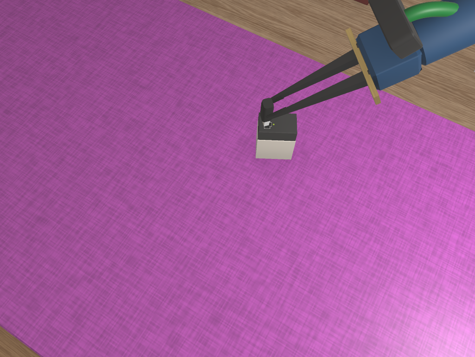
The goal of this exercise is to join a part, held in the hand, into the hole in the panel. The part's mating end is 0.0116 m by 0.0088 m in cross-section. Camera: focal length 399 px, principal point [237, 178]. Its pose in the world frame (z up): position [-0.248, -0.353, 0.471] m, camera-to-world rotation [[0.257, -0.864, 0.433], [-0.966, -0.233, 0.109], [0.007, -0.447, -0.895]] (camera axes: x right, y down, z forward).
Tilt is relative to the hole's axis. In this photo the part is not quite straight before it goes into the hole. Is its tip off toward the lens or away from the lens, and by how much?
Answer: Away from the lens, 9°
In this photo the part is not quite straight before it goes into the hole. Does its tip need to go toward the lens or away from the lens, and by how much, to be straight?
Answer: Toward the lens, 9°
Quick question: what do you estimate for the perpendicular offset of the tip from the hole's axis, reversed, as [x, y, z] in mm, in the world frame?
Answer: [-0.7, -2.9, 0.0]
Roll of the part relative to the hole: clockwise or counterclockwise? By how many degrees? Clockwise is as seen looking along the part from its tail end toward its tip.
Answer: Unclear from this view: probably between 1° counterclockwise and 32° counterclockwise. I'd look again from closer, or from another side.
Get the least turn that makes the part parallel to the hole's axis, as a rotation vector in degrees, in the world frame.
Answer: [-2, 9, 0]
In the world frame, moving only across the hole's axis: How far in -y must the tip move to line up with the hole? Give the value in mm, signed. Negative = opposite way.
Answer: 2.9
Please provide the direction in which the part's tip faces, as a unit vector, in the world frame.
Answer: [0.16, 0.03, -0.99]
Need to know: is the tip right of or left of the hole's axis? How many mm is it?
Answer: left, 2.8 mm
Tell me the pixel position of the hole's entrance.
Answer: [267, 124]
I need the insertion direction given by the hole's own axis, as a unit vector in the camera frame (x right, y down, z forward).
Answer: [-0.01, 0.45, 0.89]
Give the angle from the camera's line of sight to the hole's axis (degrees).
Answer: 35°
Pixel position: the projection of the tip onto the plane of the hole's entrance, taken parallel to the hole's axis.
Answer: [264, 123]
